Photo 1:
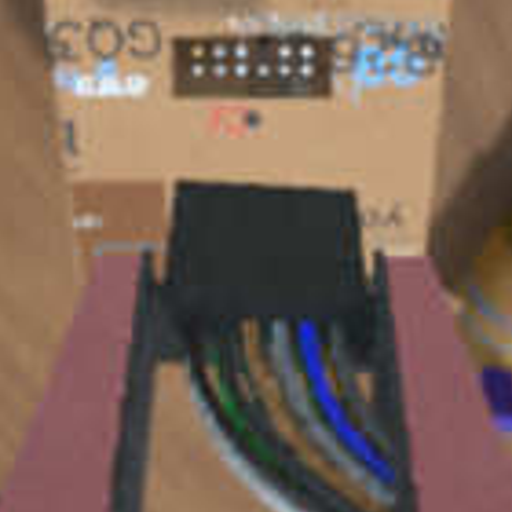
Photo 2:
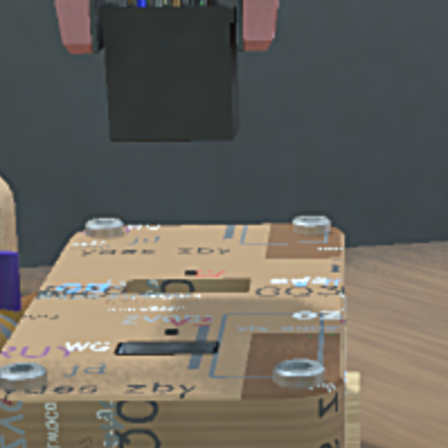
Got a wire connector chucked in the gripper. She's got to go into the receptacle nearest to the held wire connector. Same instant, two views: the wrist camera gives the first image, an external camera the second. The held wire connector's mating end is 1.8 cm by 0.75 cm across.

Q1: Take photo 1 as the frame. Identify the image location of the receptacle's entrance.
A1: (252, 67)

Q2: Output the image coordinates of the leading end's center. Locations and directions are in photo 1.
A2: (263, 213)

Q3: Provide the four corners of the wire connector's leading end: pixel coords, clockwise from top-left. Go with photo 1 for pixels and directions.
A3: (175, 177), (356, 187), (347, 247), (173, 237)

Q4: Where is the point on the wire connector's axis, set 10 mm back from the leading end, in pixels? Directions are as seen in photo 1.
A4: (263, 275)

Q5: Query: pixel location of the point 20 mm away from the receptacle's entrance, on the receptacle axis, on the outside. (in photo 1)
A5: (250, 164)

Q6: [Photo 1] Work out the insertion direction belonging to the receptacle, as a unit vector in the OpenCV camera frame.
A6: [0.00, -0.63, 0.78]

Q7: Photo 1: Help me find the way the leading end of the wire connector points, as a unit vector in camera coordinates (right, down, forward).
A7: [0.00, -0.62, 0.78]

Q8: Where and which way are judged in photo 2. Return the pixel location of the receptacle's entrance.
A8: (187, 286)

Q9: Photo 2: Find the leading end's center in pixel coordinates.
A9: (175, 136)

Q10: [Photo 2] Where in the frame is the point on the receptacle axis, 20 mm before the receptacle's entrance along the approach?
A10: (181, 149)

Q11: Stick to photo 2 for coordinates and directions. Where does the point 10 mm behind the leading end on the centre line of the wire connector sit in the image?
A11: (172, 66)

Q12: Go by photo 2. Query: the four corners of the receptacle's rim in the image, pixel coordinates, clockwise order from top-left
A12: (127, 279), (251, 278), (248, 292), (121, 294)

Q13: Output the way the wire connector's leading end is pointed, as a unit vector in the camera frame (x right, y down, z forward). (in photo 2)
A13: [0.02, 0.91, 0.41]

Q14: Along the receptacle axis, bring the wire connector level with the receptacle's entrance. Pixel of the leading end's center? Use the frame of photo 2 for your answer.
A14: (181, 277)

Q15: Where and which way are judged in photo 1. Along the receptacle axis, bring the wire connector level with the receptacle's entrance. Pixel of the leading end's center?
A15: (263, 107)

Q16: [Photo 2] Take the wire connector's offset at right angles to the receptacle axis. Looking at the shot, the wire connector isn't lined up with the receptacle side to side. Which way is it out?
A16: Left

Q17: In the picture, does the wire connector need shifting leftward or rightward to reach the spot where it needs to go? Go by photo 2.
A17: It needs shifting rightward.

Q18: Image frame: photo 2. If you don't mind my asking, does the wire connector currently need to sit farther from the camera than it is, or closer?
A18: closer

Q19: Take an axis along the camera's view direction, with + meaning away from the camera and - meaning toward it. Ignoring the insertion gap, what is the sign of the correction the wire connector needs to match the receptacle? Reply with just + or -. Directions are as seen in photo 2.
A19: -

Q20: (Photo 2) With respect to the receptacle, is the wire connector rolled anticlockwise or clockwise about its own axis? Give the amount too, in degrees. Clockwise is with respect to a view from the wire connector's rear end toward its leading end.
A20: 4 degrees clockwise

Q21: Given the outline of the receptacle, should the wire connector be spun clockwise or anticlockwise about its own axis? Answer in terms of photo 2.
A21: anticlockwise

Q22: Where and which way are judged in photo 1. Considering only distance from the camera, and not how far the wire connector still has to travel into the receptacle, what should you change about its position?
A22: Move it closer to the camera

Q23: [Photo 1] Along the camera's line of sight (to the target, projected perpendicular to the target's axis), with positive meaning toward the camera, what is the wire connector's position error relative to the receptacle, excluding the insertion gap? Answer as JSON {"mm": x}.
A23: {"mm": -5}
